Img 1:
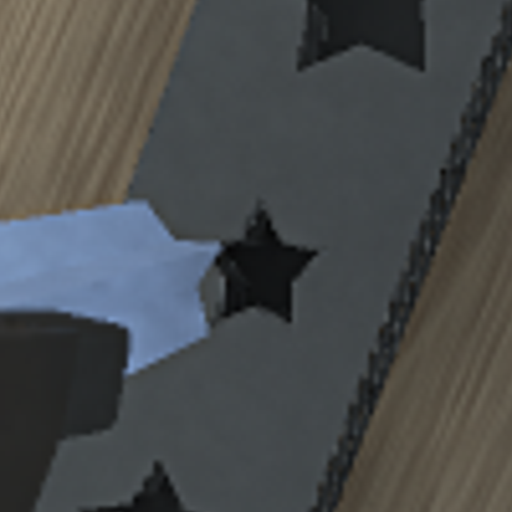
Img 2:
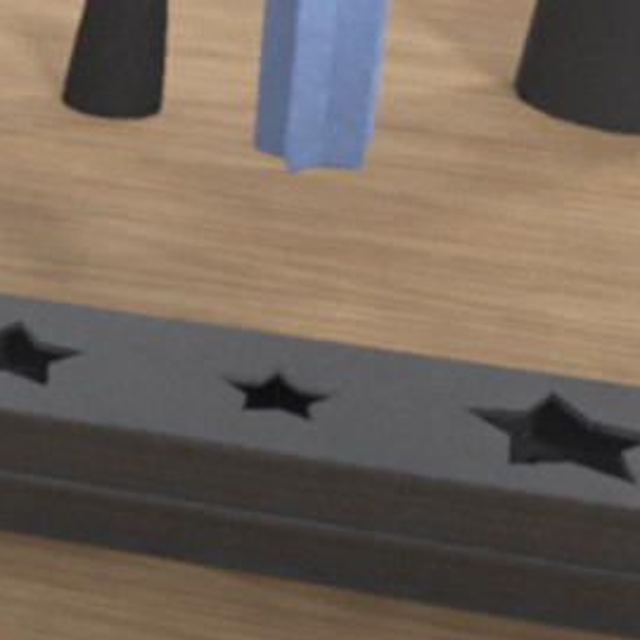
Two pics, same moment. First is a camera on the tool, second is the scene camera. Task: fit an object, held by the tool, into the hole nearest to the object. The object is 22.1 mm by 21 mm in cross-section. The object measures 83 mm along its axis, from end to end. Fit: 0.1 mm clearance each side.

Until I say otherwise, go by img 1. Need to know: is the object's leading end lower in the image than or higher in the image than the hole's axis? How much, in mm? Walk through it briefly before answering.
Leading end at (157, 277), hole at (257, 269)
Gap along the axis ≈ 49.8 mm
Pushed straight in, it lands at (246, 283)
Its miss has a component of 14.0 px toward the bottom of the picture
Scale that way ≈ 5.43 px/mm
Offset = 14.0 / 5.43 = 2.6 mm
So: Lower, 2.6 mm

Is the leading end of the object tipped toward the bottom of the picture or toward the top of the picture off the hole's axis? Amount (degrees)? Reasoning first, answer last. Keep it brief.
Leading end at (157, 277)
30 mm back along its center line: (81, 302)
If it were straight, that would be at (81, 272)
The difference has a component of 29.3 px toward the bottom of the picture
At about 7.76 px/mm, that's 29.3 / 7.76 = 3.8 mm
Its tail end leans asin(3.8 / 30) = 7° that way, so its leading end points toward the top of the picture
So: Up, 7 deg

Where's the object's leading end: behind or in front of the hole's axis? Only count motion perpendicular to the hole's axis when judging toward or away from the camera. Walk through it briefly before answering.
Img 1: leading end at (157, 277), hole at (257, 269)
Img 2: leading end at (315, 154), hole at (278, 392)
Let g be the gap along the axis, d the offset away from img 1's camera, and s the offset downward in img 1
s ≈ 2.6 mm
In img 1 it looks 14.8 mm out along the axis: 0.26 g + 0.97 d - 0.02 s = 14.8
In img 2 it looks 45.3 mm out along the axis: 0.9 g + 0.41 d - 0.16 s = 45.3
Solving: g = 49.9 mm, d = 1.9 mm
So: Behind

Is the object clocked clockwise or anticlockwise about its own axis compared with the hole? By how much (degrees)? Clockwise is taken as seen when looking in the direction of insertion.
Anticlockwise, 10 deg
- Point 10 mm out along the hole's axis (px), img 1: (243, 268)
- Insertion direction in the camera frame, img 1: [0.26, 0.00, 0.97]
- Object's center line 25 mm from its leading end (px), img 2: (327, 23)
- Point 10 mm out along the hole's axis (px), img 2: (288, 348)
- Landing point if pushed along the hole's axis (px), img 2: (263, 388)

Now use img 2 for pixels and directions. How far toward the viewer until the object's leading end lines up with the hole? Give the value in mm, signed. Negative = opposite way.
0.9

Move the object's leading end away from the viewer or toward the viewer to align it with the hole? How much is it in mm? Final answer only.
Toward, 0.9 mm

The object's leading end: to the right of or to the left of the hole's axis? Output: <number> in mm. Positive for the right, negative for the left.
-3.1

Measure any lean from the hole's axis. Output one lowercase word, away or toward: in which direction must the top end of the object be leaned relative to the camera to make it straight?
away

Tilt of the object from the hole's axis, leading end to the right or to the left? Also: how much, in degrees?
Right, 7 deg

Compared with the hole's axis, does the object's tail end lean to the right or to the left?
Left
